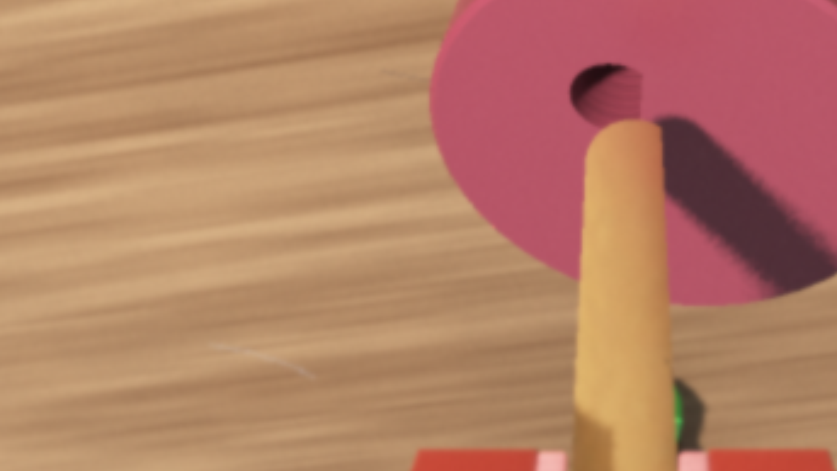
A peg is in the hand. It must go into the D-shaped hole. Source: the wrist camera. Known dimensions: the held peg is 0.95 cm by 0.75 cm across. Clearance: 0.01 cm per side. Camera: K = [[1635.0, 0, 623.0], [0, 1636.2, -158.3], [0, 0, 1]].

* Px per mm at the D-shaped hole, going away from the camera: 6.9
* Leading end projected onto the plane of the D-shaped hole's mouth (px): [648, 93]
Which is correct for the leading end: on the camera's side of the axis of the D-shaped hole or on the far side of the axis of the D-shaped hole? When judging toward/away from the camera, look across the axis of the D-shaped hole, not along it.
Camera's side
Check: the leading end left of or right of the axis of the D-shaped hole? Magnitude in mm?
3.3 mm right
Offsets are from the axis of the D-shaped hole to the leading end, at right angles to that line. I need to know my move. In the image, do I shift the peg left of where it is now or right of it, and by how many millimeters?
Left of it, 3.3 mm
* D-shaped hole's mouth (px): [614, 98]
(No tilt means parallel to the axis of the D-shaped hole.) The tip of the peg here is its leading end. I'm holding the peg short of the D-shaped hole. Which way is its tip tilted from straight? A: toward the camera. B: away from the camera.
B
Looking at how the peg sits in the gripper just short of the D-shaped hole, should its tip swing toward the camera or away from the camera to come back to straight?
Its tip should swing 19° toward the camera.
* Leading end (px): [633, 162]
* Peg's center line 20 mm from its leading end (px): [634, 270]
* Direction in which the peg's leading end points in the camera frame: [0.00, -0.29, 0.96]
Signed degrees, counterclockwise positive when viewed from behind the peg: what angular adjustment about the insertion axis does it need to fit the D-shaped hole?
-3
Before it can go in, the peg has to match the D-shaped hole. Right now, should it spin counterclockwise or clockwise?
clockwise
